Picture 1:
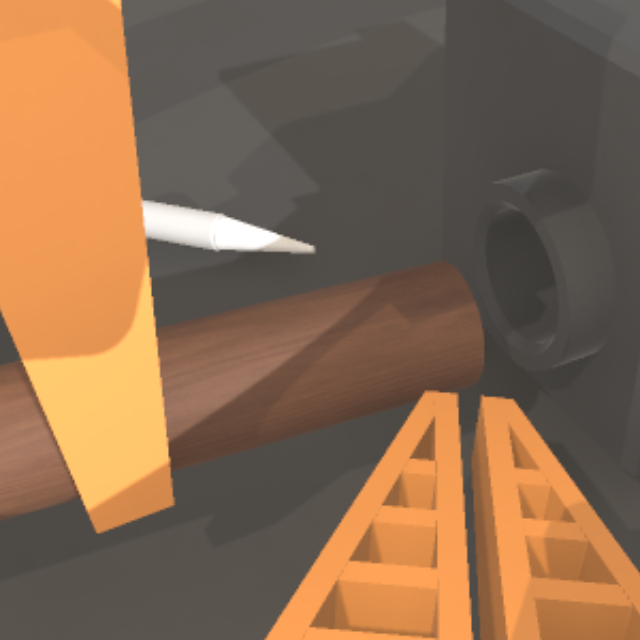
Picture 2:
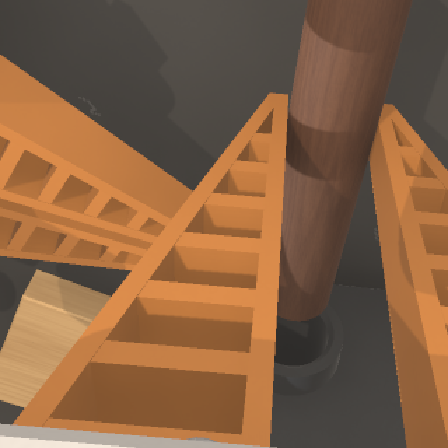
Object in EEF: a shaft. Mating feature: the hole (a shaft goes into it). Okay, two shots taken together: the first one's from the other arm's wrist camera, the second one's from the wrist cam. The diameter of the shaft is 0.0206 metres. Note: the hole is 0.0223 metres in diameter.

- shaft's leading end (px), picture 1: [453, 324]
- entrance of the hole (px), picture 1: [513, 279]
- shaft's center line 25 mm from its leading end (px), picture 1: [306, 362]
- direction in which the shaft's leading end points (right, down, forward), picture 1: [0.91, -0.27, 0.31]
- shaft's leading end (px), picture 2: [294, 290]
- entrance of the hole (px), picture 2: [291, 328]
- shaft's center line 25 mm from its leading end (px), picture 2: [307, 229]
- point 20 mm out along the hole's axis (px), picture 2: [298, 281]
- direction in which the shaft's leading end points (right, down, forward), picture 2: [-0.13, 0.81, 0.57]
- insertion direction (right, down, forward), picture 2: [-0.09, 0.84, 0.54]
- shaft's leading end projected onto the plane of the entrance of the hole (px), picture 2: [290, 315]
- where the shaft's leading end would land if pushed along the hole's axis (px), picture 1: [513, 304]
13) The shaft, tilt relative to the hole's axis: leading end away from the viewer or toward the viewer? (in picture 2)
away
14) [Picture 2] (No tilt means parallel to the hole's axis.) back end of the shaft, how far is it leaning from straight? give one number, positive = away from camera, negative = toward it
-2°
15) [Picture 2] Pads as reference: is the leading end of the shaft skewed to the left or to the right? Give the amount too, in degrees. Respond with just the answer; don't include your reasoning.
3 degrees left
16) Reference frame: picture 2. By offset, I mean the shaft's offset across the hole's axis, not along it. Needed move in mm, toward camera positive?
5 mm
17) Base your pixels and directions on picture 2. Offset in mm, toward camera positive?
-5 mm
